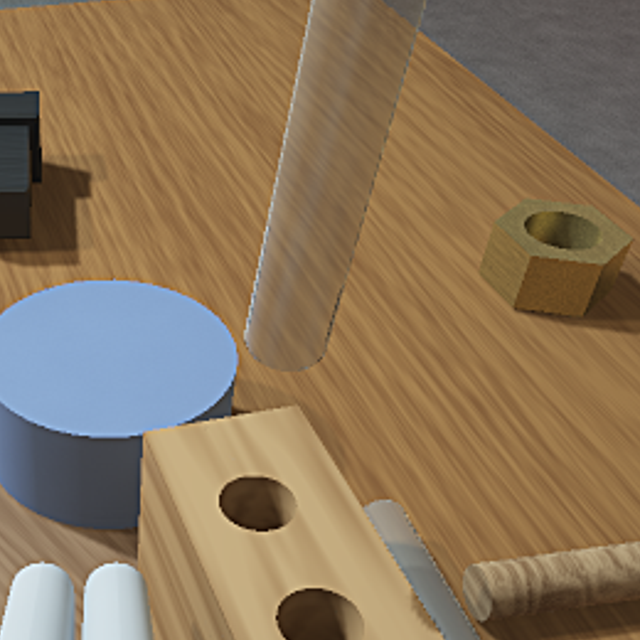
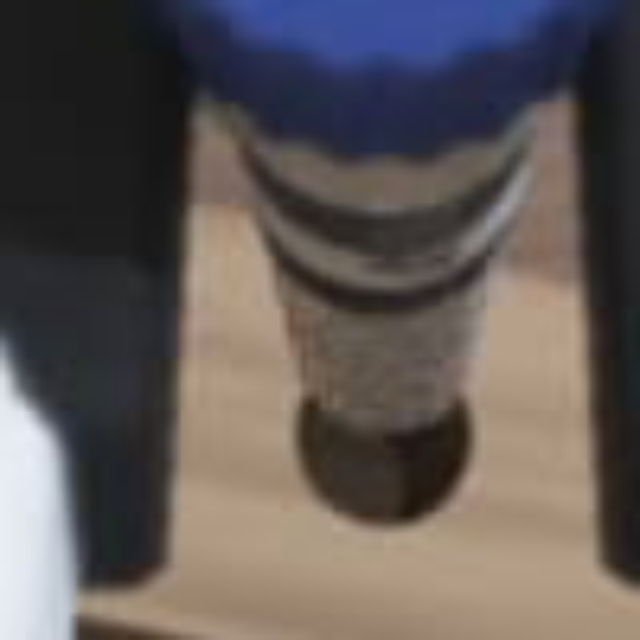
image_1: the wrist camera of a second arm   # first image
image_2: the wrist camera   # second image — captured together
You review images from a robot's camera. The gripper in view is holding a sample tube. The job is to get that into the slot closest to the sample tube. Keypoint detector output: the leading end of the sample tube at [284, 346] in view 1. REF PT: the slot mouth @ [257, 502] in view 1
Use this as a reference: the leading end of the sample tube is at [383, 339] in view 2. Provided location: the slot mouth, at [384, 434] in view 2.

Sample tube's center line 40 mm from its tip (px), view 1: [357, 47]
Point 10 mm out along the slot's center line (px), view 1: [265, 456]
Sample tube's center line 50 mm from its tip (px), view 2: [383, 194]
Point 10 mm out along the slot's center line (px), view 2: [398, 420]
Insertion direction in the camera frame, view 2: [-0.10, 0.36, 0.93]
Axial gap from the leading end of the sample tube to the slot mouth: 33 mm
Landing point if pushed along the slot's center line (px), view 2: [337, 398]
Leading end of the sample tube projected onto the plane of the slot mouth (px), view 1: [255, 520]
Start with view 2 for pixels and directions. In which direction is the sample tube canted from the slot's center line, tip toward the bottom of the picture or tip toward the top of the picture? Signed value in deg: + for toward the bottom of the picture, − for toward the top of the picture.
0
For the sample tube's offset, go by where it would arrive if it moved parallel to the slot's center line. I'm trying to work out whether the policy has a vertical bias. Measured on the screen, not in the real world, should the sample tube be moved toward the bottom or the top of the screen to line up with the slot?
Bottom
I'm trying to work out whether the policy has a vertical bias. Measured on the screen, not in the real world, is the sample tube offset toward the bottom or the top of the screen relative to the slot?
Top
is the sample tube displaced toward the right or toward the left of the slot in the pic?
toward the left
